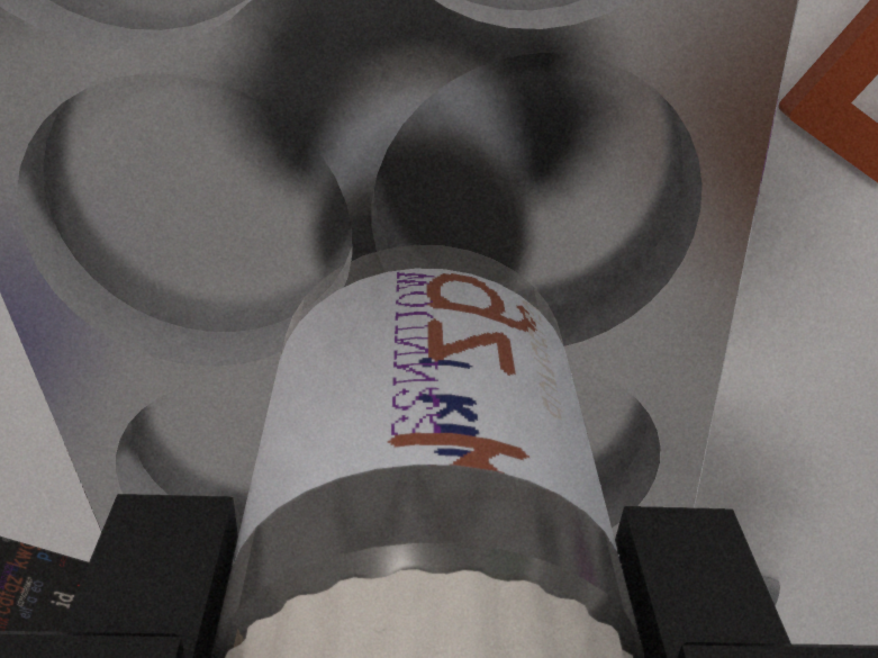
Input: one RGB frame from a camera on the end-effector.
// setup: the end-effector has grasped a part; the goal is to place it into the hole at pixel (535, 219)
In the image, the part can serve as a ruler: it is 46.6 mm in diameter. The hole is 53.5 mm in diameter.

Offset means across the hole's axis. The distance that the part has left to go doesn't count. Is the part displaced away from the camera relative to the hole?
Yes

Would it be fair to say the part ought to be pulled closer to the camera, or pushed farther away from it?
pulled

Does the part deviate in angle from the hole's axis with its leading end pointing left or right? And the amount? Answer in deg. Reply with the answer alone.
0°
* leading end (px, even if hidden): [423, 359]
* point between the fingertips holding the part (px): [426, 544]
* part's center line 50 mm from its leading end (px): [427, 620]
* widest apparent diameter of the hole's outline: 334 px
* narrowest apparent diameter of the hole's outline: 292 px
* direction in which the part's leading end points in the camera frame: [-0.02, -0.57, 0.82]
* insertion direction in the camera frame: [-0.02, -0.57, 0.82]

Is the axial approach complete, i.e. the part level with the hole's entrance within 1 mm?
no
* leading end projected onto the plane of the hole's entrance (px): [423, 329]
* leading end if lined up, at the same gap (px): [543, 246]
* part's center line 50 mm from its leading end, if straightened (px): [427, 620]
